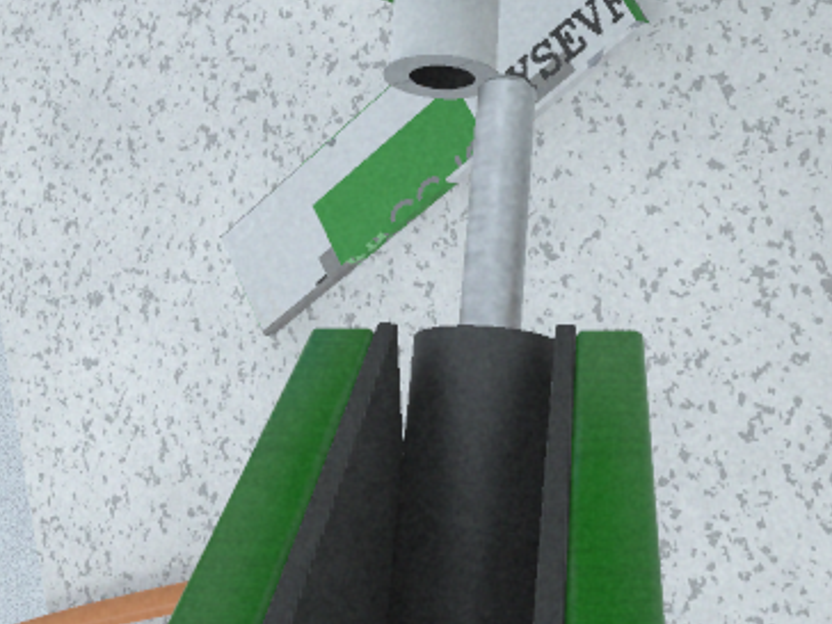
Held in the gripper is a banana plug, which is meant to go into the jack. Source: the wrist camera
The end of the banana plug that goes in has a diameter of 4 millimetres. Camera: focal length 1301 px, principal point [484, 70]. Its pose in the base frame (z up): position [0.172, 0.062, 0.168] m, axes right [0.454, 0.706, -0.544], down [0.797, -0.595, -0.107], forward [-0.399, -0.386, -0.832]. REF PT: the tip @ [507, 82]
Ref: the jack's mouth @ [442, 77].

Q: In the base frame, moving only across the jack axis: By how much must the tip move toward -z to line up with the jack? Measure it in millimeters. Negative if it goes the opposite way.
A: 0

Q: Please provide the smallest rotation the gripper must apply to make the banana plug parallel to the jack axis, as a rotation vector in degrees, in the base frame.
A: [1, 2, 0]

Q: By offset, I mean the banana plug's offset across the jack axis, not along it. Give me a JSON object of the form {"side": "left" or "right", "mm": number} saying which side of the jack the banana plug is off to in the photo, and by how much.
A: {"side": "right", "mm": 5}

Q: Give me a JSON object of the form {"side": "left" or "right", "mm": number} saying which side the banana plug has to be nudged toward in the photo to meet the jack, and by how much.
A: {"side": "left", "mm": 5}

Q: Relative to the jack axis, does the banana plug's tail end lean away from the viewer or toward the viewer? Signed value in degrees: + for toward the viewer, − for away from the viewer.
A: 2

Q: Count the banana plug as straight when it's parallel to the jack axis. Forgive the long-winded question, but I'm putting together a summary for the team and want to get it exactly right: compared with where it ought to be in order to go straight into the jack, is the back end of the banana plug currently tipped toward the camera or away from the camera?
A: Toward

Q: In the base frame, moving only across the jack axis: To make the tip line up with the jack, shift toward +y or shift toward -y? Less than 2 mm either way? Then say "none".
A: -y

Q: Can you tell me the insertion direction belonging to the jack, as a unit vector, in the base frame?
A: [-0.87, 0.44, -0.23]

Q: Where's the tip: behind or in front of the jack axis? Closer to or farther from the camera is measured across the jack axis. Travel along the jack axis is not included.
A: In front

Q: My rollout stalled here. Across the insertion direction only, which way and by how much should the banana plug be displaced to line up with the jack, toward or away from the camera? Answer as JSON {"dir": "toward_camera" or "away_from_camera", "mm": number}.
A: {"dir": "away_from_camera", "mm": 3}

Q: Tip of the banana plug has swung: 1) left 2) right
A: 2

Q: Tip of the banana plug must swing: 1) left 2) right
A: 1

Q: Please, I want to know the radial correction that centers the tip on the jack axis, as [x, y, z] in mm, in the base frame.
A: [-2.5, -4.6, 0.4]

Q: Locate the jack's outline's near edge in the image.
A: [442, 64]

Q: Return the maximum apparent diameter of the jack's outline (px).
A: 67 px

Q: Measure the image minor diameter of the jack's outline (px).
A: 24 px

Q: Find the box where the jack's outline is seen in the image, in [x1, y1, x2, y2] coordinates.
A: [408, 64, 475, 89]

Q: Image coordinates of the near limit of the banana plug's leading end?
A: [508, 74]

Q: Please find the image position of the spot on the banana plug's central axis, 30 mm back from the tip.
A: [474, 543]

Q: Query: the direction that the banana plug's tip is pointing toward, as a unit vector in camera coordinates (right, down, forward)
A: [0.07, -0.91, 0.40]

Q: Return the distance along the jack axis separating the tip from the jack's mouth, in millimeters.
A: 1 mm

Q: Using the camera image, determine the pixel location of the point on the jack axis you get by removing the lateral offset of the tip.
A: [441, 92]

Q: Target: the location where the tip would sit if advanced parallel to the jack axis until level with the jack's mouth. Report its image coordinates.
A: [508, 66]

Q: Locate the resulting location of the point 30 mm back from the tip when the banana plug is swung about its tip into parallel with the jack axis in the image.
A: [488, 544]
